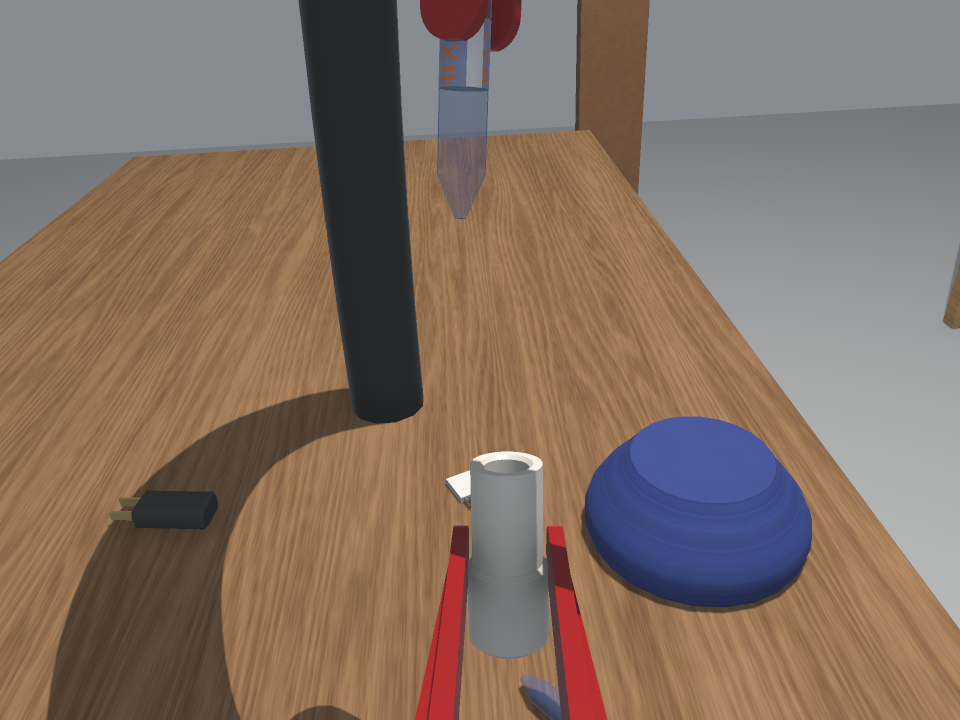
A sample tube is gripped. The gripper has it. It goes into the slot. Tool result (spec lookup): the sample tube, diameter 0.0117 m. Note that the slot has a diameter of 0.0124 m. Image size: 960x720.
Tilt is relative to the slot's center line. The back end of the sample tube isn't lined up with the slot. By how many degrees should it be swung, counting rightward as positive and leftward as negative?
-3°
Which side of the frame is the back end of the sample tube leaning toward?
Right
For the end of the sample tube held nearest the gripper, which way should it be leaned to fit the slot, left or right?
left
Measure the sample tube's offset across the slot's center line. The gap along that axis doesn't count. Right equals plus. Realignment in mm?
11 mm
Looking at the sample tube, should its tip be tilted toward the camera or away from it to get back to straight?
toward
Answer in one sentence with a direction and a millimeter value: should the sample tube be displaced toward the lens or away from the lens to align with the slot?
It should be displaced 5 mm away from the lens.
